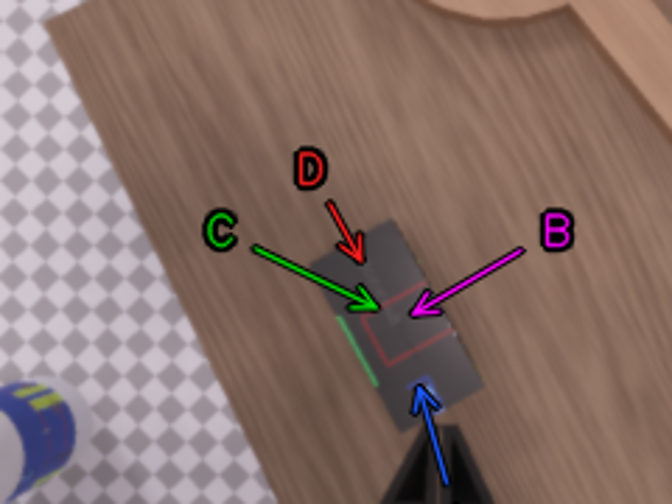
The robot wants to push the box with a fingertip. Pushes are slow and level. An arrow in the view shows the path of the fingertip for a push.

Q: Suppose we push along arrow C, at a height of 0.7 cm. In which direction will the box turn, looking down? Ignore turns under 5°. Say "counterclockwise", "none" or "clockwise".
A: clockwise
